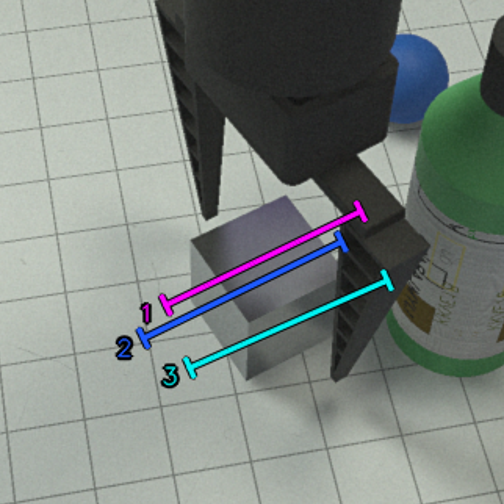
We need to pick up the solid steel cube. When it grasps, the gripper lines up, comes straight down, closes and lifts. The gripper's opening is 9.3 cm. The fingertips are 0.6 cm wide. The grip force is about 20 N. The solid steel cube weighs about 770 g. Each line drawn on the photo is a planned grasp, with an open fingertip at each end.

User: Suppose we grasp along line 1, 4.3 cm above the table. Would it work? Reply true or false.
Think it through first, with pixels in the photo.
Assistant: Open fingertips: [165, 305] and [360, 211]
Way in: clear.
The fingers overlap it by 0.4 cm from their tips.
Width at the pads: 4.5 cm
Once gripped, the pads press on it head-on.
Weight: about 770 g
Center of mass: [266, 288], 0.3 cm horizontally from the middle of where it's gripped
The pads can hold that.
Answer: true
